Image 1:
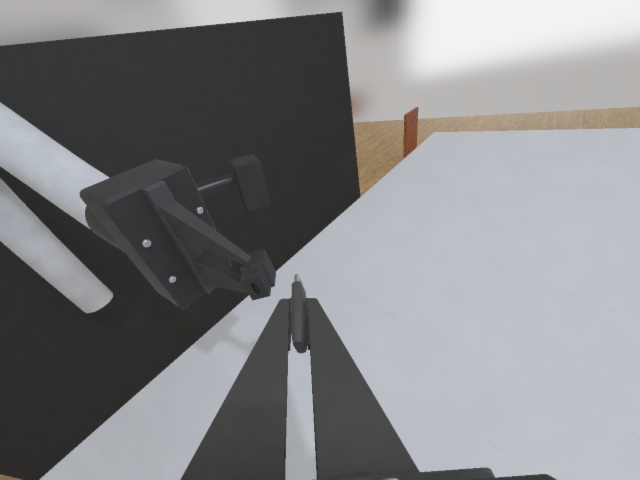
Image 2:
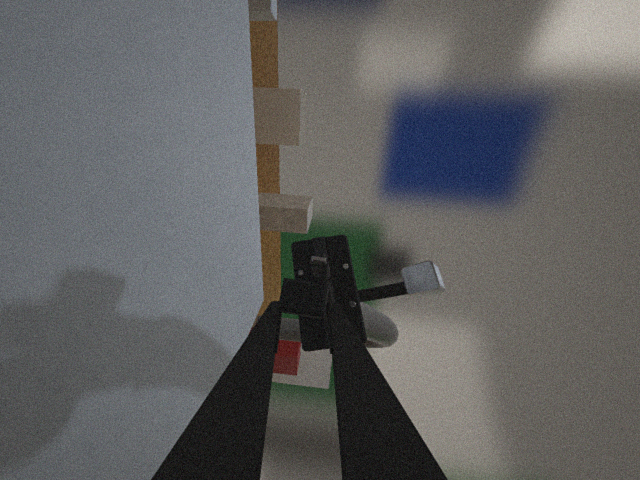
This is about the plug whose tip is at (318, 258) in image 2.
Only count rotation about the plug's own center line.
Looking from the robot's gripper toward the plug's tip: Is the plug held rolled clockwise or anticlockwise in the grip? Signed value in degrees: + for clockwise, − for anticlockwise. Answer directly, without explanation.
-18.9

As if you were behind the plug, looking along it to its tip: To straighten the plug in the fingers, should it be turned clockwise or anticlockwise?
clockwise
